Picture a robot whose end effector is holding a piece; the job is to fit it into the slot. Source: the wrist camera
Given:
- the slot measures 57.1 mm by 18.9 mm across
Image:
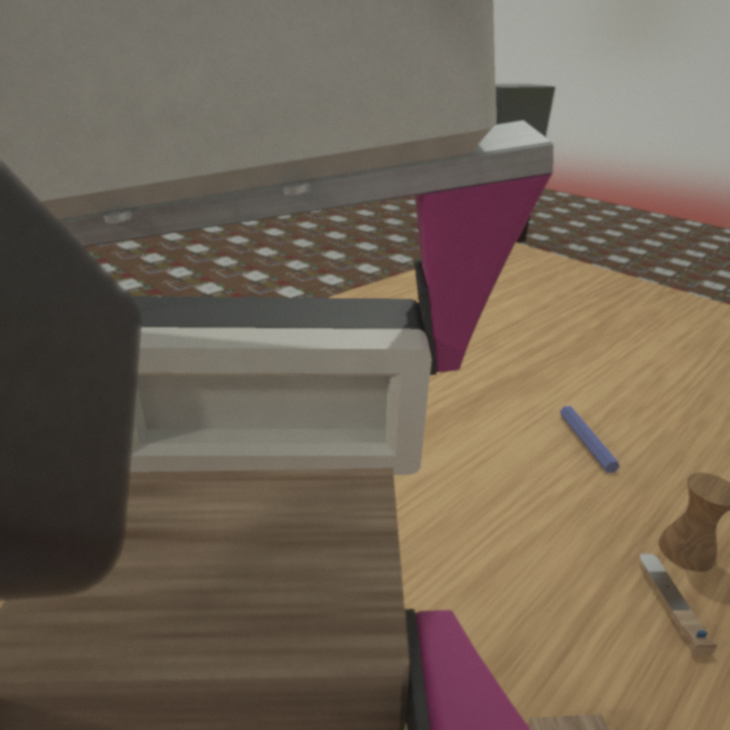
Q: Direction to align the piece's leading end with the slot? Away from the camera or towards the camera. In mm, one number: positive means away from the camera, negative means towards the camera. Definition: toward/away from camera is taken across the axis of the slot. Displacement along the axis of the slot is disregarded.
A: -2.2
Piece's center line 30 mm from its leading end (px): (209, 655)
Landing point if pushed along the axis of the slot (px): (258, 424)
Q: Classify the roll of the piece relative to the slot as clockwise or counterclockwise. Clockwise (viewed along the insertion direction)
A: Counterclockwise
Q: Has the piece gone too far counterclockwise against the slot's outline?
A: Yes
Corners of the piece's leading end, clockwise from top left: (86, 472), (387, 468), (386, 529), (108, 534)
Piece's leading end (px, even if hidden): (242, 502)
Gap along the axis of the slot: 23.7 mm
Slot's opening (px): (260, 416)
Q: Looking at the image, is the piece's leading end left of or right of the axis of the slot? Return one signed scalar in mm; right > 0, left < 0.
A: 0.0
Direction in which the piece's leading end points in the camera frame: [-0.02, -0.54, 0.84]
